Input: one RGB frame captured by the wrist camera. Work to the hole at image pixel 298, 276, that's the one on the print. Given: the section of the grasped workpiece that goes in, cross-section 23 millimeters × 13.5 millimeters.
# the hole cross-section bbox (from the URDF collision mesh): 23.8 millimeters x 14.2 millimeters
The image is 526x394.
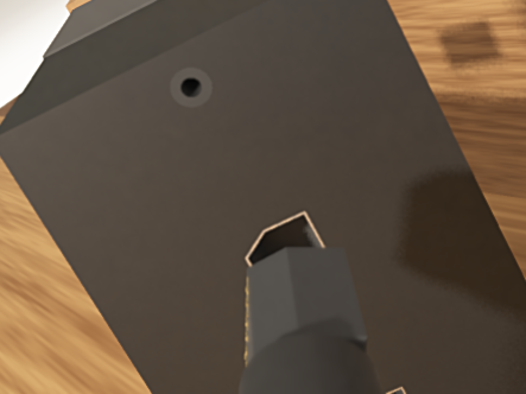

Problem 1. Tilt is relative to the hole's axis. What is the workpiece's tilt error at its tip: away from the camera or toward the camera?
The tip is off by 4° toward the camera.
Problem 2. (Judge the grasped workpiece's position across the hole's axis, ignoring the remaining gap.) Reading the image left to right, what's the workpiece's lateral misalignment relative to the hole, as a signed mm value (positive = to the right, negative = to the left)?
-1.9 mm
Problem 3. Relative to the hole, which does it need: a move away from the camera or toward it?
away
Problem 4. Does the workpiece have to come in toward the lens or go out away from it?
out
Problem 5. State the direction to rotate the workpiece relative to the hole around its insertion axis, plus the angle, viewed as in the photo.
counterclockwise, 28°
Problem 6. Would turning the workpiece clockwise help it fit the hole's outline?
No.
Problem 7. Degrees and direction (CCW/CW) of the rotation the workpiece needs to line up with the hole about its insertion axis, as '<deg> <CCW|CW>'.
28 CCW
